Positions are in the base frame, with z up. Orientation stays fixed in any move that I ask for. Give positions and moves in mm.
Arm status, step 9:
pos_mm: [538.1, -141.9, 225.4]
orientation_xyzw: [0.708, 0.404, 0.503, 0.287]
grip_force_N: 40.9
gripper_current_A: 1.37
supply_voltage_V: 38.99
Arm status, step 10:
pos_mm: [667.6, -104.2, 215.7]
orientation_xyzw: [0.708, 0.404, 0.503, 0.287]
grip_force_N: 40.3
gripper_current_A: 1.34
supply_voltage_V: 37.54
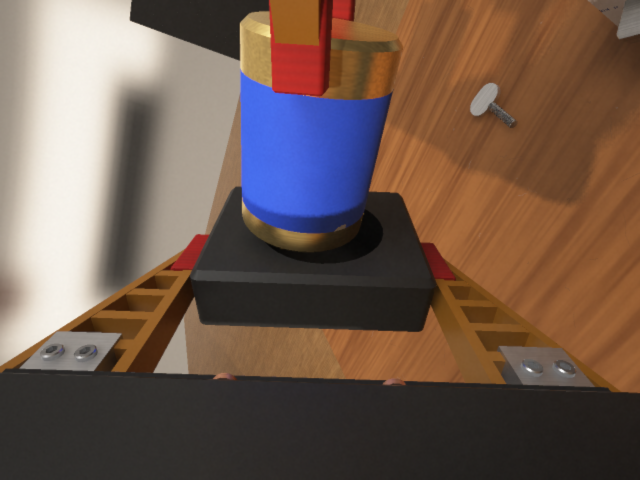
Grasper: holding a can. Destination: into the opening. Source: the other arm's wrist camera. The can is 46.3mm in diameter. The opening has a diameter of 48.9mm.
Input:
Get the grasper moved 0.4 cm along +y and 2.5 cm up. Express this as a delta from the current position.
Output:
[0.0, 4.0, 25.0]
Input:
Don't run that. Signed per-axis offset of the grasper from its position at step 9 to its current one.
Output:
[129.5, 37.7, -9.7]
